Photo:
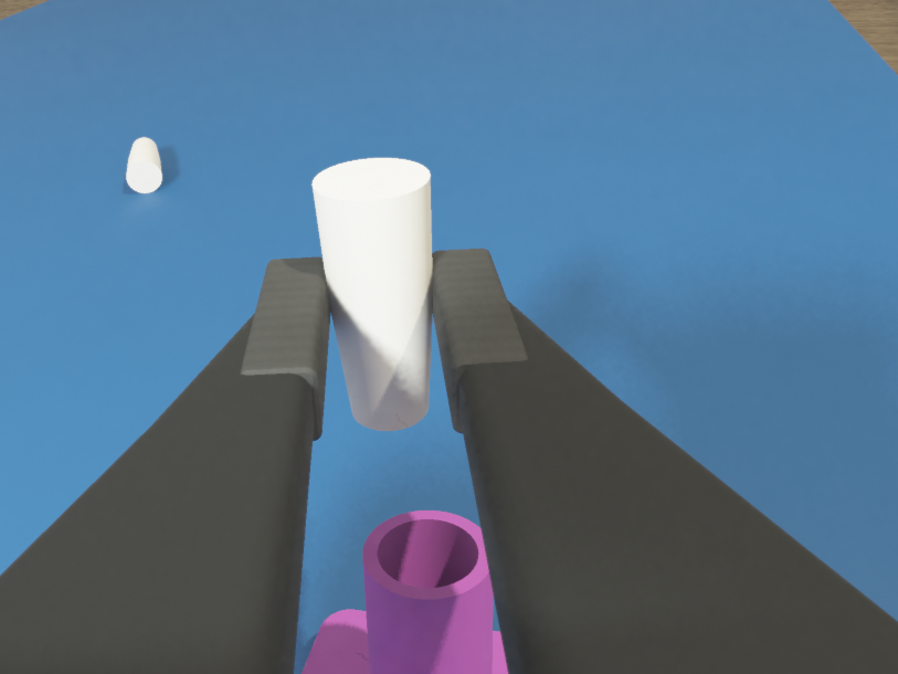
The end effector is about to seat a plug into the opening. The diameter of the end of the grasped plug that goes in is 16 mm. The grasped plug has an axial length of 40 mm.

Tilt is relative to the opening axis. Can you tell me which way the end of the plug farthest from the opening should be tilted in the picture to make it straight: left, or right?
Right
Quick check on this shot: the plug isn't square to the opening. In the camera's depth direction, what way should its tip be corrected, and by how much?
Toward the camera, 5°
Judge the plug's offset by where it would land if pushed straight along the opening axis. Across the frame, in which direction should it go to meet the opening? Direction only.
right
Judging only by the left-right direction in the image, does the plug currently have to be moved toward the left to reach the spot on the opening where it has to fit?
No
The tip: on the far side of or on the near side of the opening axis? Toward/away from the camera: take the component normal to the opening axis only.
far side
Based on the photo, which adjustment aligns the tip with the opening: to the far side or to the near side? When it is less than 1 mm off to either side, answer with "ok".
near side
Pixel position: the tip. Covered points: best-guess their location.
[390, 407]
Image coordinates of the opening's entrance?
[427, 551]
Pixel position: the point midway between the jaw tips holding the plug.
[379, 283]
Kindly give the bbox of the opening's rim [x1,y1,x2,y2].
[377, 519, 478, 587]
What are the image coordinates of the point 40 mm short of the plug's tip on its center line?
[371, 180]
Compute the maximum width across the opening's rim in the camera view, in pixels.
101 px
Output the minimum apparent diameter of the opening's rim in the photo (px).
68 px
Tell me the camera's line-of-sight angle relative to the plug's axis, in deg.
54°
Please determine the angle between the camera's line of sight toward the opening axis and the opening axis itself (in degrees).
50°
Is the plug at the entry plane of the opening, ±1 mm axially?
no
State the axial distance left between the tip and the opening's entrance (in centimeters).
1.90 cm
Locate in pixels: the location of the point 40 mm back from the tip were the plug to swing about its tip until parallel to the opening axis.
[380, 171]
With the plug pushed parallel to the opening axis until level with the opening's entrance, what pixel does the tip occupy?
[394, 501]
